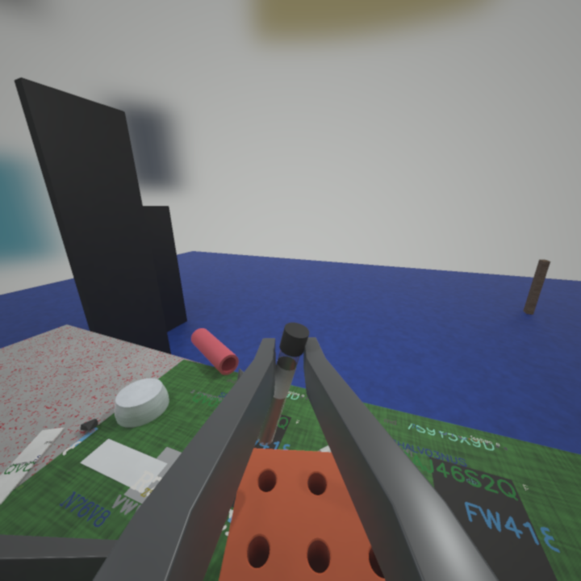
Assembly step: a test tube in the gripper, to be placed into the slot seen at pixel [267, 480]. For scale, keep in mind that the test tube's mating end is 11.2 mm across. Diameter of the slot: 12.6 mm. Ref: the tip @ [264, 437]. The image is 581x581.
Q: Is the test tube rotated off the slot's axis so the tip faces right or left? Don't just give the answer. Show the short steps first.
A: Tip at [264, 437]
50 mm back along its center line: [281, 382]
If it were straight, that would be at [257, 387]
The difference has a component of 24.4 px right
At about 1.78 px/mm, that's 24.4 / 1.78 = 13.7 mm
Its back end leans asin(13.7 / 50) = 16° that way, so its tip points left
=> left
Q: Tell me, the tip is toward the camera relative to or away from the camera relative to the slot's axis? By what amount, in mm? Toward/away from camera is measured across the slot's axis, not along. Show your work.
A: Tip at [264, 437], slot at [267, 480]
Gap along the axis ≈ 25.5 mm
Pushed straight in, it lands at [267, 457]
Its miss has a component of 21.9 px away from the camera
Scale that way ≈ 1.61 px/mm
Offset = 21.9 / 1.61 = 13.6 mm
=> away, 13.6 mm
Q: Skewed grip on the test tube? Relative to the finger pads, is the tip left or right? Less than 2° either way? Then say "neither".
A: left
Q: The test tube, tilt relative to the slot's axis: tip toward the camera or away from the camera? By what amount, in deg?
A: toward, 2°
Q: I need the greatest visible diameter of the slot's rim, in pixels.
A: 22 px
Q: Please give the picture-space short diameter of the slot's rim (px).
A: 19 px
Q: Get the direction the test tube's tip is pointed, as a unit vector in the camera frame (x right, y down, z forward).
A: [-0.24, 0.88, 0.41]
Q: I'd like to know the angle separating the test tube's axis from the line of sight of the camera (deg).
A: 35°
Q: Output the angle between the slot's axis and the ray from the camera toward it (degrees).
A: 22°
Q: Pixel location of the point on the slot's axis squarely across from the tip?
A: [263, 460]
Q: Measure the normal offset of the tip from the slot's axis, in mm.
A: 13.8 mm
